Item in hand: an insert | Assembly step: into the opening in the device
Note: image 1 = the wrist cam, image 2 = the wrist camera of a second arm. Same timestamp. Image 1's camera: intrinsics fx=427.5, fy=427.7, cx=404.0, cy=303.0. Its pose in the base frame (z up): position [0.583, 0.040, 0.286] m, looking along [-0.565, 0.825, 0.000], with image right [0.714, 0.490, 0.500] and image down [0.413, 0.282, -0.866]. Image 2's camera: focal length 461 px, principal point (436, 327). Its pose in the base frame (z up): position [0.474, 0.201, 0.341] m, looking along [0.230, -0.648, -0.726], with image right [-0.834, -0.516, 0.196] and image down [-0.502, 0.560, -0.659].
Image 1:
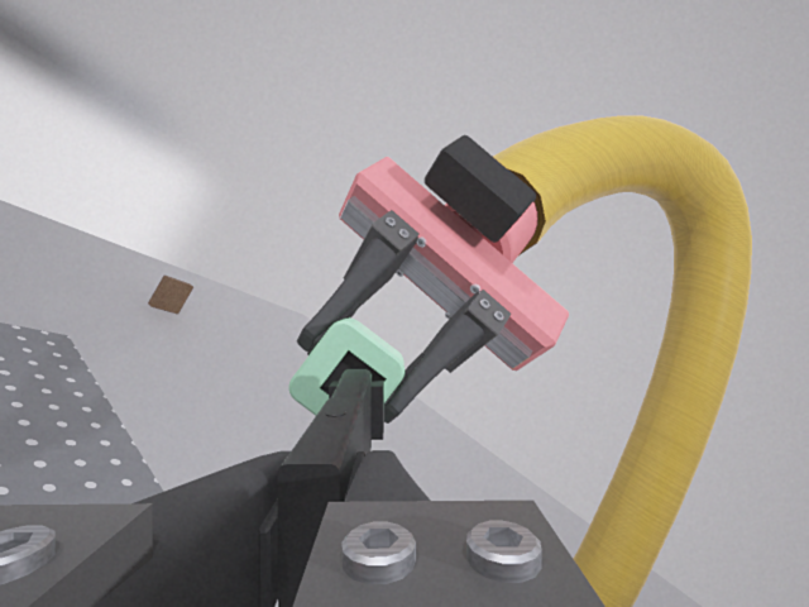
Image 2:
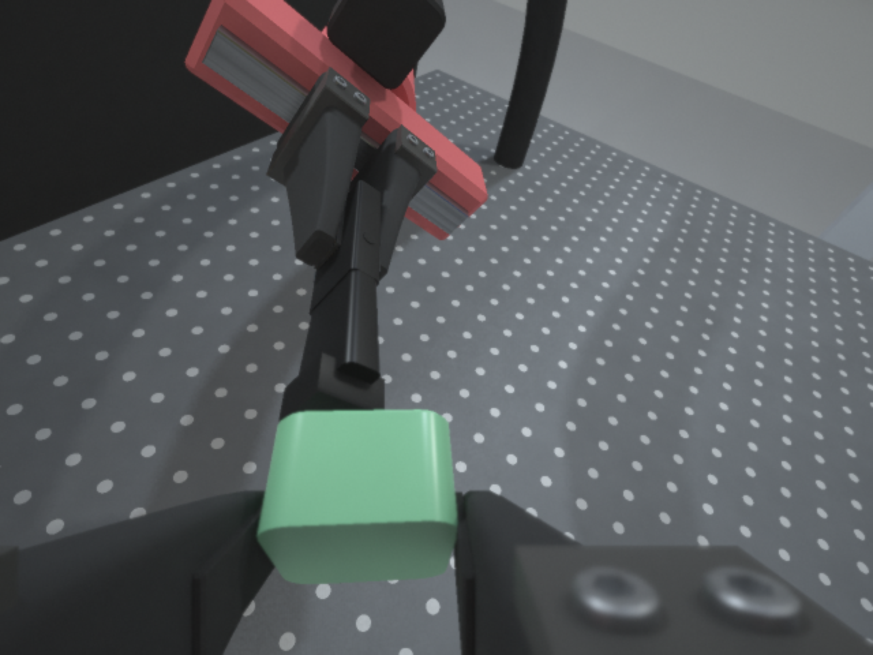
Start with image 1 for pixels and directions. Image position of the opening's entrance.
(353, 383)
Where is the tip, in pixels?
(358, 405)
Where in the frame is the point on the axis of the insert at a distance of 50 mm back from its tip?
(337, 464)
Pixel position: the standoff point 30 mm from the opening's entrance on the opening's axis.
(341, 404)
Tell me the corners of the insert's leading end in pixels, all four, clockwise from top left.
(334, 382), (382, 381), (382, 429), (334, 429)
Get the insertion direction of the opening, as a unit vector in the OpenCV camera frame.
[-0.02, -0.01, 1.00]
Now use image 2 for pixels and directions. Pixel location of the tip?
(331, 419)
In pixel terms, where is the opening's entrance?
(354, 451)
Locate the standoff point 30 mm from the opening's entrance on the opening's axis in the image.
(360, 338)
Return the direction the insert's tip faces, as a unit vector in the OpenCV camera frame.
[0.06, 0.75, -0.66]
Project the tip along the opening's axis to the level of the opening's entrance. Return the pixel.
(327, 458)
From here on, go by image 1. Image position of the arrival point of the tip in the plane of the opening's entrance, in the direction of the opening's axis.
(361, 399)
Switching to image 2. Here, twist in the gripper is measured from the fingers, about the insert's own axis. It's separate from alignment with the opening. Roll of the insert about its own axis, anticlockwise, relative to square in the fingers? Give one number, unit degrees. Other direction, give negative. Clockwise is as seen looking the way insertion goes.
0
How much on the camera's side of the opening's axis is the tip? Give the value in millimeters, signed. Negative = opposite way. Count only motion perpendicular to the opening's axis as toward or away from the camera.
-3.4
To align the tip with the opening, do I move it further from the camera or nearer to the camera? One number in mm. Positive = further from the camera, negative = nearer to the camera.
-3.4
